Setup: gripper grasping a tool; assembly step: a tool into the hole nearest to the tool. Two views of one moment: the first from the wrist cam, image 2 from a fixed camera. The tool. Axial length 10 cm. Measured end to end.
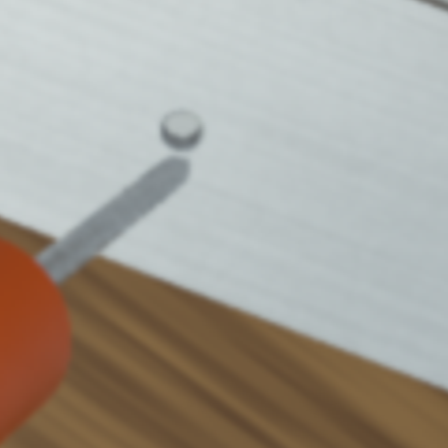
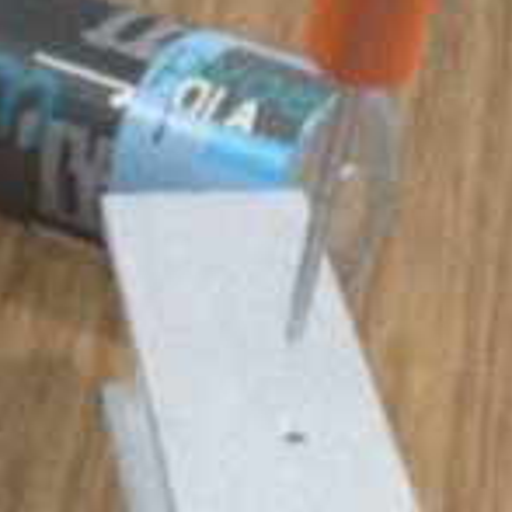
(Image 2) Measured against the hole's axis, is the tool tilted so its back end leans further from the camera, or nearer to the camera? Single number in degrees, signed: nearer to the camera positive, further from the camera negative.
+14
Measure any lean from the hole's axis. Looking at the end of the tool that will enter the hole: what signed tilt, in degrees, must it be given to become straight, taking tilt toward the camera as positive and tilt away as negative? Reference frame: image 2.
14°
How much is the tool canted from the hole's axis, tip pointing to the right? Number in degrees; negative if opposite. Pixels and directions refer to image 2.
-7
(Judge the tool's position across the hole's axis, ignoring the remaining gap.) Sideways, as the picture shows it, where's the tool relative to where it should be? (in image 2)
Too far left
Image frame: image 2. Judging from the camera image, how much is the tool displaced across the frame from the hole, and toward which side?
0.9 mm toward the left
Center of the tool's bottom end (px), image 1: (187,160)
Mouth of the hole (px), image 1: (181,131)
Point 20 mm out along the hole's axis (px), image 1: (179,214)
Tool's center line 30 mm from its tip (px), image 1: (33,282)
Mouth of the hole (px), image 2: (294,435)
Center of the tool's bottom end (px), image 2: (289,350)
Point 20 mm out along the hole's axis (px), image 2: (302,267)
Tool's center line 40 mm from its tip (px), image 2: (360,44)
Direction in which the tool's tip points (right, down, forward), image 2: [-0.24, 0.59, 0.77]
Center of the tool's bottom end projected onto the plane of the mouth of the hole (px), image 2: (285,435)
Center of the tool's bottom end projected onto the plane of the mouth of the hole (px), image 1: (188,119)
